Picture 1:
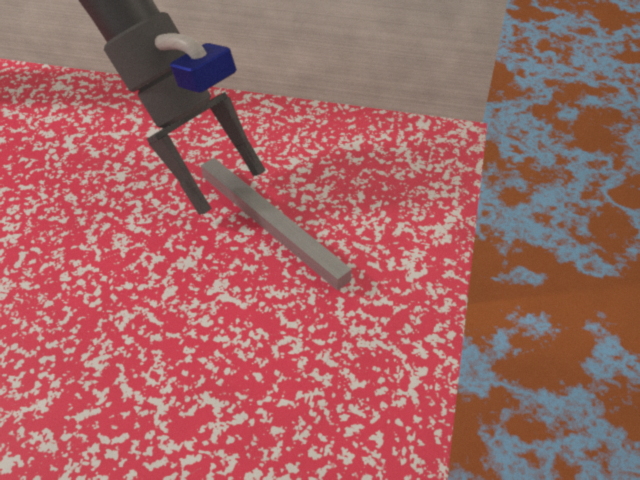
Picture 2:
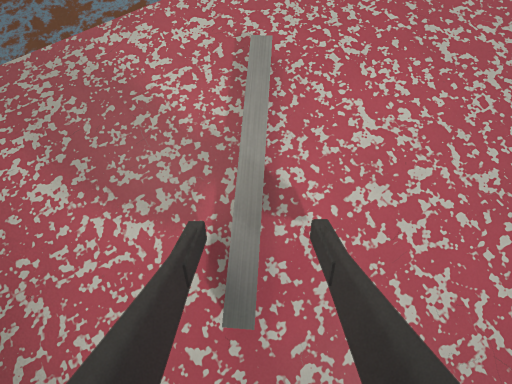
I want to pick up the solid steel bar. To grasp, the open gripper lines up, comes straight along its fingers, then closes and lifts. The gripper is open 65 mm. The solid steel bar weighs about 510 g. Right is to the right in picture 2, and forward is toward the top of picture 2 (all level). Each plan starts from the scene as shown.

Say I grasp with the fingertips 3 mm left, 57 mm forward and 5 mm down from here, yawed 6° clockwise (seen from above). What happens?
It's held firmly, and lifts cleanly.

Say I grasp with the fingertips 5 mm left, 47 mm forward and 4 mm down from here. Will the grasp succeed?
Yes.

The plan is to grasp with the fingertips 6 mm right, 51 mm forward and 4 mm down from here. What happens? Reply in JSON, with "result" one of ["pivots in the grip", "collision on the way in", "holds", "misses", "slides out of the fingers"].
{"result": "holds"}

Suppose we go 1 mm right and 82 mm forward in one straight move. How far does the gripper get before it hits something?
All the way

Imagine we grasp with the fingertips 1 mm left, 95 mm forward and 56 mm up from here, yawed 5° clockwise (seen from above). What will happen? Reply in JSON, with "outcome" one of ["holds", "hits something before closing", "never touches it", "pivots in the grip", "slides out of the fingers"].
{"outcome": "never touches it"}

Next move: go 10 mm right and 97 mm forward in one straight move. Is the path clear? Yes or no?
Yes
